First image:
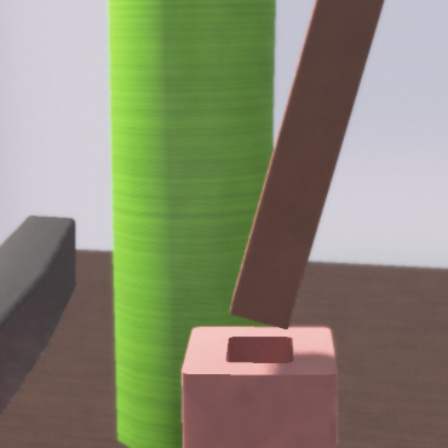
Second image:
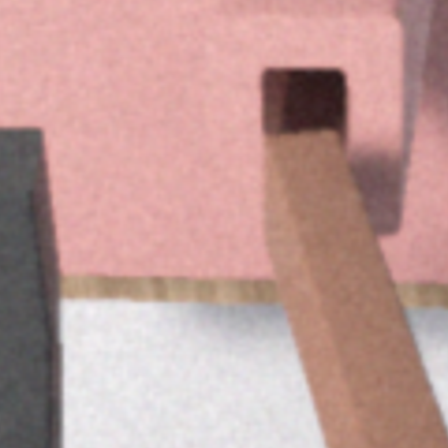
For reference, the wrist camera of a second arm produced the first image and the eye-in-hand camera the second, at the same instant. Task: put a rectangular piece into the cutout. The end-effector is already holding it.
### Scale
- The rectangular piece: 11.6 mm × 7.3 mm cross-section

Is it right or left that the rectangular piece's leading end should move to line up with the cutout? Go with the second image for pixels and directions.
Left

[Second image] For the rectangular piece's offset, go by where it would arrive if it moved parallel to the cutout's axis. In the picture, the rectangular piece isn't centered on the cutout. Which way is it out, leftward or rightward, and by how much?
Rightward, 0.8 mm

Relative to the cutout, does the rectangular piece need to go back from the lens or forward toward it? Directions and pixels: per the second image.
Forward toward the lens, 3.0 mm.

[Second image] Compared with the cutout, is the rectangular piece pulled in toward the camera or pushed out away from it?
Pushed out

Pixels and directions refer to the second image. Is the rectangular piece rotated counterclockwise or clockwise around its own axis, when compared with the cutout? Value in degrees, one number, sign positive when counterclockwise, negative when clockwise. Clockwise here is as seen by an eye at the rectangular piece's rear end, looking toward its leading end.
-1.5

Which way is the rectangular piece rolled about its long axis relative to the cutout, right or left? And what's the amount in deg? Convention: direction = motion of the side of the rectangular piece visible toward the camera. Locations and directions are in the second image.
1.5° right

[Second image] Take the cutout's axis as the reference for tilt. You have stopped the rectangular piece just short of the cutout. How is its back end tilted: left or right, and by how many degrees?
Right, 15.9°

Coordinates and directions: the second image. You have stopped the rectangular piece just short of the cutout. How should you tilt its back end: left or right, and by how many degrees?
Left, 15.9°
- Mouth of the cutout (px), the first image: (260, 349)
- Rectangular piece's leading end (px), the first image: (260, 308)
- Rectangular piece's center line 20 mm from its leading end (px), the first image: (305, 152)
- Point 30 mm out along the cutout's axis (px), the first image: (259, 109)
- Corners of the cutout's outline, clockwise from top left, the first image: (228, 336), (292, 336), (294, 363), (225, 362)
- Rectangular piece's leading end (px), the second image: (301, 188)
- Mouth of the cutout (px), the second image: (305, 129)
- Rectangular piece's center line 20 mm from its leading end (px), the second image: (339, 304)
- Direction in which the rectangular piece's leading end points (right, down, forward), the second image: [-0.16, -0.66, 0.73]
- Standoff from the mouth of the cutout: 6.0 mm
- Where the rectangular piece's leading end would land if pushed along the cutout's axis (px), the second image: (307, 159)
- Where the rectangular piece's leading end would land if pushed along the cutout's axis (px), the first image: (260, 355)

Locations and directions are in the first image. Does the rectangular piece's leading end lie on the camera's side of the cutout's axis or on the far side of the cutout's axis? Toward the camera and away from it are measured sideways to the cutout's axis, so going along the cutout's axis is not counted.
Camera's side

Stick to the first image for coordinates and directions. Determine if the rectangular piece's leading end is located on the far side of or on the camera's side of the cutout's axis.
Camera's side
